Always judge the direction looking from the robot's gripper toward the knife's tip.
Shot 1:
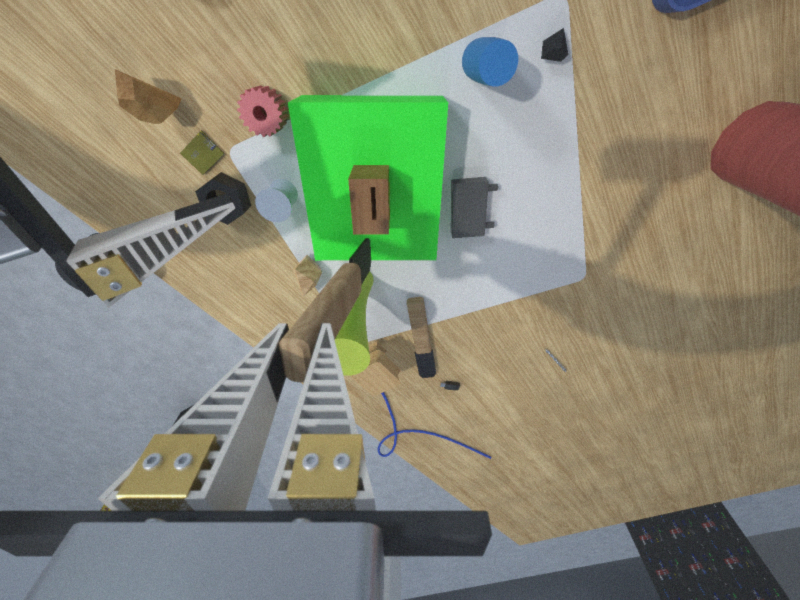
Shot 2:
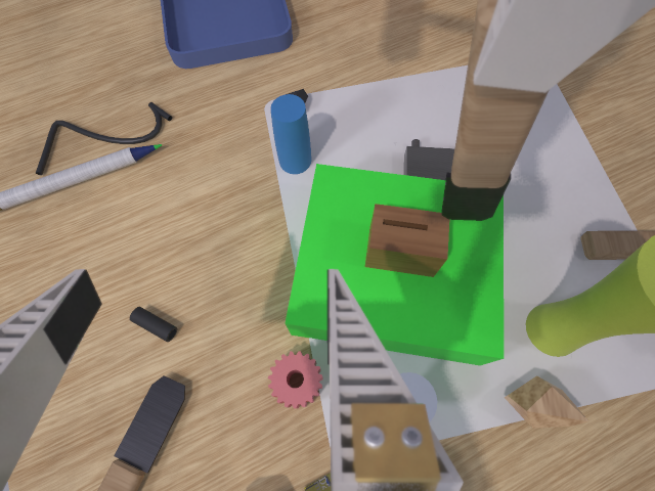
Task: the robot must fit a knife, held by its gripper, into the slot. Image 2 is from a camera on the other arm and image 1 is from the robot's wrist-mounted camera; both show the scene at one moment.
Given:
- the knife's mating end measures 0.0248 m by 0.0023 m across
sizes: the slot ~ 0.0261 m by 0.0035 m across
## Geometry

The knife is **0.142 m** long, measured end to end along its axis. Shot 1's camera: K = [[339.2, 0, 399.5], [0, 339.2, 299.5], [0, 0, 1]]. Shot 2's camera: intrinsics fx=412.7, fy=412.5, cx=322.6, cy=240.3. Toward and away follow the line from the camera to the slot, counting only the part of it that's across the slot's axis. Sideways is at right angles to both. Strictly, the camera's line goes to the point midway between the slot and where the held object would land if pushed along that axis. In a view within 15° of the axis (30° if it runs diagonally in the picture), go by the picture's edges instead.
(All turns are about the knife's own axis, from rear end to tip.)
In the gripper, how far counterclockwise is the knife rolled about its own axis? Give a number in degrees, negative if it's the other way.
1

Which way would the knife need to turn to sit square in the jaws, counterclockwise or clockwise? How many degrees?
clockwise, 1°
